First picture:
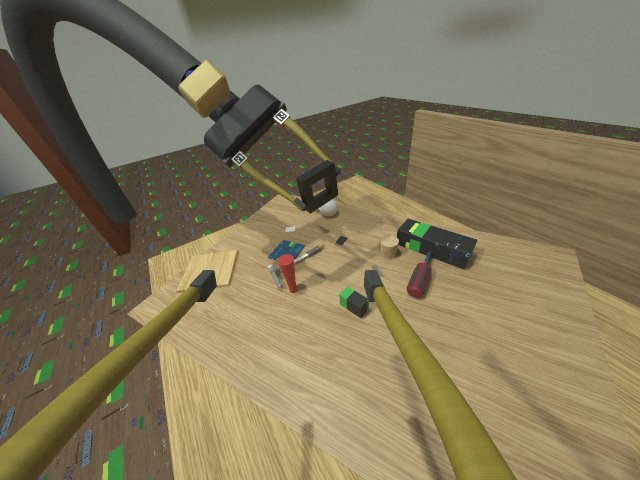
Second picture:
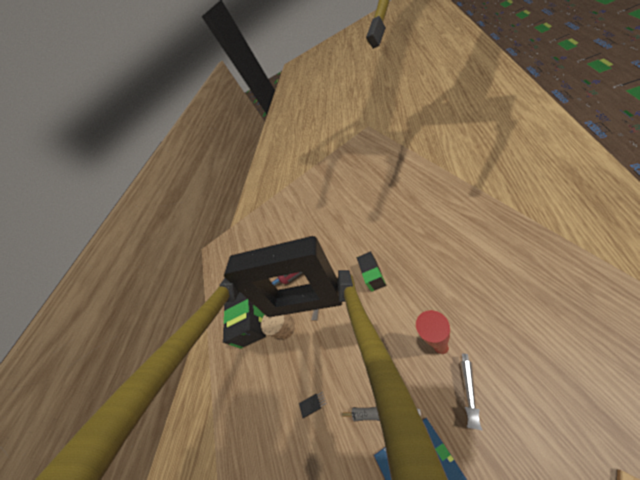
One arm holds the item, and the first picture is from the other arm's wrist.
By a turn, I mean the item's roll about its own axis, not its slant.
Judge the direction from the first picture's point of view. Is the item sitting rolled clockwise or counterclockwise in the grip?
clockwise
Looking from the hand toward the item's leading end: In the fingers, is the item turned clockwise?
no
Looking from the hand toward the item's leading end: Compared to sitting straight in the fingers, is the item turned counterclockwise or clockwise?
counterclockwise
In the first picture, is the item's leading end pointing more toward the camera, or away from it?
toward
